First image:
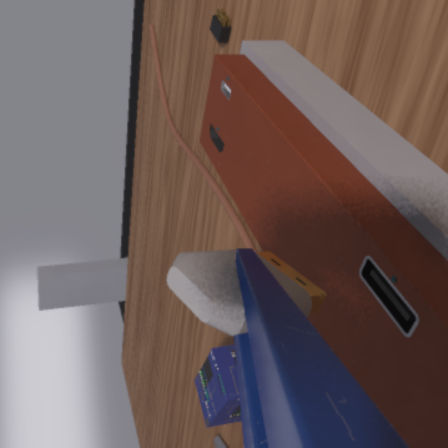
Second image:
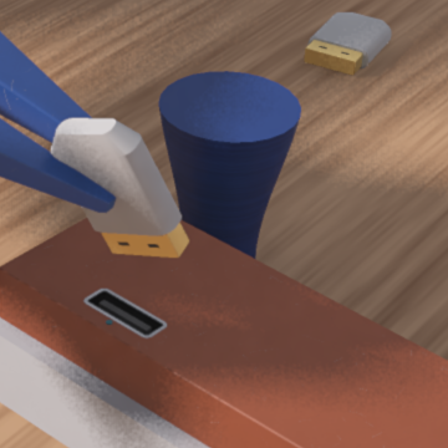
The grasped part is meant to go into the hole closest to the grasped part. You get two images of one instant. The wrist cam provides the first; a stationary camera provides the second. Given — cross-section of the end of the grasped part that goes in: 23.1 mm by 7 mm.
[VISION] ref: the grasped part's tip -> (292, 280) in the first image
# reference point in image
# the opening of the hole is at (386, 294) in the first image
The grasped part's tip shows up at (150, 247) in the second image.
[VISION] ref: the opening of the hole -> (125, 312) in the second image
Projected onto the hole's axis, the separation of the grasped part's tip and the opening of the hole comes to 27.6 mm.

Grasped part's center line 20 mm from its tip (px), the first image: (249, 285)
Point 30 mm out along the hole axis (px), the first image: (298, 305)
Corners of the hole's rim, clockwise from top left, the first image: (368, 257), (417, 318), (407, 335), (360, 273)
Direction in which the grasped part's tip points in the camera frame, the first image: [0.79, 0.09, 0.61]
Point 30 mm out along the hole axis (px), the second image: (128, 226)
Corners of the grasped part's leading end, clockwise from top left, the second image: (123, 236), (190, 240), (178, 258), (111, 253)
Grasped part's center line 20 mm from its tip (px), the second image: (121, 193)
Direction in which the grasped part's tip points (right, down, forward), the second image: [0.39, 0.71, 0.59]
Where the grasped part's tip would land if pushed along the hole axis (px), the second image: (146, 327)
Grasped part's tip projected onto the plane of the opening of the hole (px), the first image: (370, 271)

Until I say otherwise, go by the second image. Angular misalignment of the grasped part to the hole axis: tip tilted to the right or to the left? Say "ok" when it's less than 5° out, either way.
Right

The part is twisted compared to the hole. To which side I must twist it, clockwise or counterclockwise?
Clockwise

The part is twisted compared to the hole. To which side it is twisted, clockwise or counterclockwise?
Counterclockwise

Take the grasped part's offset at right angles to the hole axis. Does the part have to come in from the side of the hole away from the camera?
No

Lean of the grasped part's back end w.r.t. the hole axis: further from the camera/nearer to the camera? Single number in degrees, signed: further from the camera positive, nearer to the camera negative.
-4

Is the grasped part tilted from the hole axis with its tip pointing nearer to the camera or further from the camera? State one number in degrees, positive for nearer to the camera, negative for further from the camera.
-4

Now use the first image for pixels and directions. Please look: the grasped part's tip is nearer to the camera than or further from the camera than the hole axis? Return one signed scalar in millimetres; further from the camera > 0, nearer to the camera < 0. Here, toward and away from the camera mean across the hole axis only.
+5

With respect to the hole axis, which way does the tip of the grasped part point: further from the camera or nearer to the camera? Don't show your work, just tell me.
Further

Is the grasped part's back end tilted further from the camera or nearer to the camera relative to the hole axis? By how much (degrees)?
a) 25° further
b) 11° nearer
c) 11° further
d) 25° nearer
d
